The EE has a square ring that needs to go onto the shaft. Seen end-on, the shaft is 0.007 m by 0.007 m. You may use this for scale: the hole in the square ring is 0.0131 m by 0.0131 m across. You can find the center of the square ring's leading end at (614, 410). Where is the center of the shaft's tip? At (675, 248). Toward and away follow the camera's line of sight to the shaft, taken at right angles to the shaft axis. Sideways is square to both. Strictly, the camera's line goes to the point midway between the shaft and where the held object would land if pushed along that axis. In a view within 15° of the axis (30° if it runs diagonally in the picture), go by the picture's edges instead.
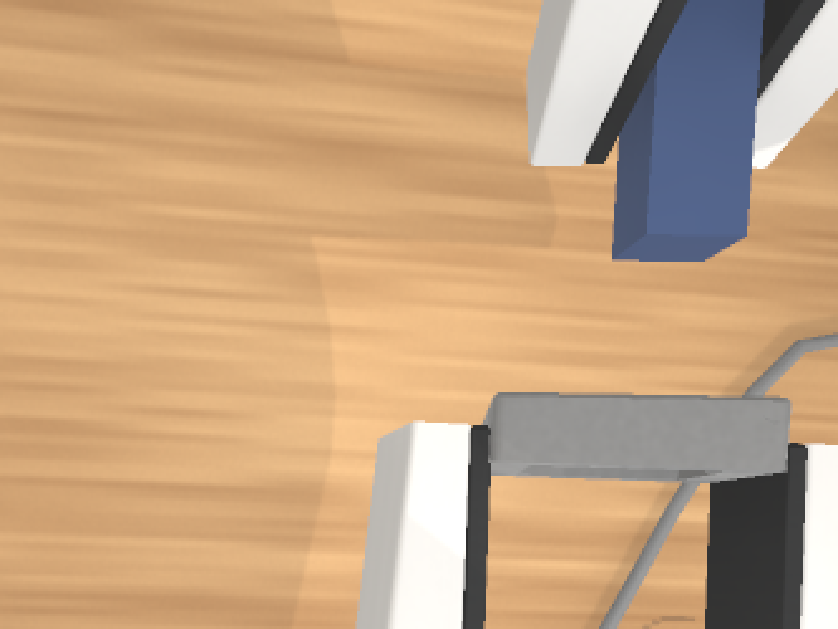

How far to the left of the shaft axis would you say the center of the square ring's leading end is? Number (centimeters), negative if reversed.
0.36

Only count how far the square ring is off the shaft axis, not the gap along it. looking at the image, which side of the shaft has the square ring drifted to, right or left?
left

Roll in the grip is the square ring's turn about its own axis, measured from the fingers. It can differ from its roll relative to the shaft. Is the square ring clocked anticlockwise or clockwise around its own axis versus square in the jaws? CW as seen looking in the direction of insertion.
anticlockwise

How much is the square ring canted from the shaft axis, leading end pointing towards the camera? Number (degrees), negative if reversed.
-1

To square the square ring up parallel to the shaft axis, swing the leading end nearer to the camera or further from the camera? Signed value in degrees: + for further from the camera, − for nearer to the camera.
-1

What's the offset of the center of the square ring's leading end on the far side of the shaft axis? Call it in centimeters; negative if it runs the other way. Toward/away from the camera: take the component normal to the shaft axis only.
0.17

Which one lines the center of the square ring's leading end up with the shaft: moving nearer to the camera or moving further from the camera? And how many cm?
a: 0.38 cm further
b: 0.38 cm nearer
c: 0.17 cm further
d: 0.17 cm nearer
d

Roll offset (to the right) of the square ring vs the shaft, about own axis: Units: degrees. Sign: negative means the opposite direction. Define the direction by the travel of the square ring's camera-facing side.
-10

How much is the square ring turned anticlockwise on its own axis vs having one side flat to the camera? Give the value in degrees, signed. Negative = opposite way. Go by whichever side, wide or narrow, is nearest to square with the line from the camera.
-9

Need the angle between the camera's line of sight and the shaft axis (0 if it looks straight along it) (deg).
75°

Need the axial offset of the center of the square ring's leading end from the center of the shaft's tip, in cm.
1.17 cm

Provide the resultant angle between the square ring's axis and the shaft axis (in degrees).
1°
